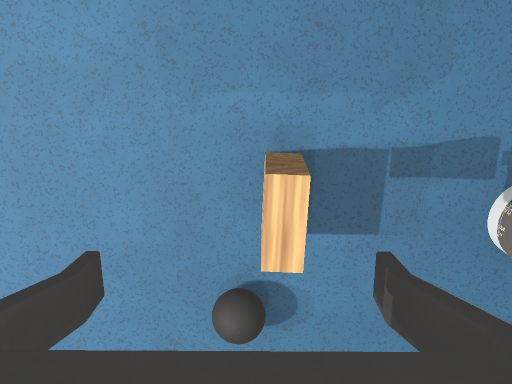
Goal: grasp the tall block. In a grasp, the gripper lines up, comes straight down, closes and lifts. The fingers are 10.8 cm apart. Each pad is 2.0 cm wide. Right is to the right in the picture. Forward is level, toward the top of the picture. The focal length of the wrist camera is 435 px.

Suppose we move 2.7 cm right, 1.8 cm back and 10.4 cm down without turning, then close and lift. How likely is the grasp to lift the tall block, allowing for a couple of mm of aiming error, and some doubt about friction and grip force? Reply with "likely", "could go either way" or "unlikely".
could go either way

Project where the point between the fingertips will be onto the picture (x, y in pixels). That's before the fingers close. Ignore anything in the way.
(289, 225)

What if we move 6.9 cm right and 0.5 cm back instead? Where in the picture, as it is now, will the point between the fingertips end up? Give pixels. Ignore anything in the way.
(410, 287)

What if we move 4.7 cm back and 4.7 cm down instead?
(243, 313)

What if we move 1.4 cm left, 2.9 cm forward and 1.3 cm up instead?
(194, 217)

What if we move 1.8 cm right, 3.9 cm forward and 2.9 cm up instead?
(291, 202)

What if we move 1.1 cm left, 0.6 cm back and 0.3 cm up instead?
(208, 290)

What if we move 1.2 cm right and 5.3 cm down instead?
(267, 226)

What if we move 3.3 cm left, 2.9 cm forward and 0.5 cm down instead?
(152, 200)
